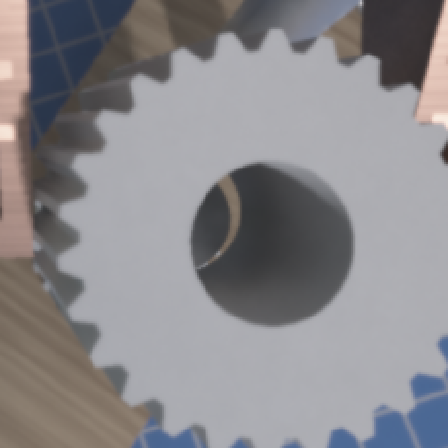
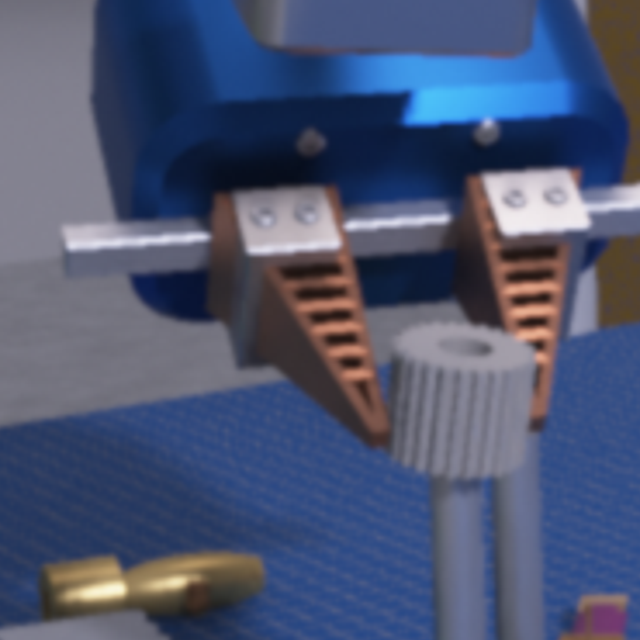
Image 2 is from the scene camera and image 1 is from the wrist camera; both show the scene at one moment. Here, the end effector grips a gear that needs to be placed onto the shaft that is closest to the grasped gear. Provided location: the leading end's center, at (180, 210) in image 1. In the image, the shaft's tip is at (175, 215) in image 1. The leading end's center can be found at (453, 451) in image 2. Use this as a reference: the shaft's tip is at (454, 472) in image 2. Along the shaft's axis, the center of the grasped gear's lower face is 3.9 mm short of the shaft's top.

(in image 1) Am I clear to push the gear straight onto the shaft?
Not yet. Tilt the gear's rear end 6° left and 10° toward the top of the picture, pivoting on its leading end. Then slide it straight on.
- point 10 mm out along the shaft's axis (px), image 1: (196, 206)
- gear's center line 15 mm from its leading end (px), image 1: (243, 233)
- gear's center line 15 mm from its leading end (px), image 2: (462, 373)
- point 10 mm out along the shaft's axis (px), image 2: (453, 418)
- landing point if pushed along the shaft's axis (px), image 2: (453, 472)
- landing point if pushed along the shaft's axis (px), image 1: (173, 213)
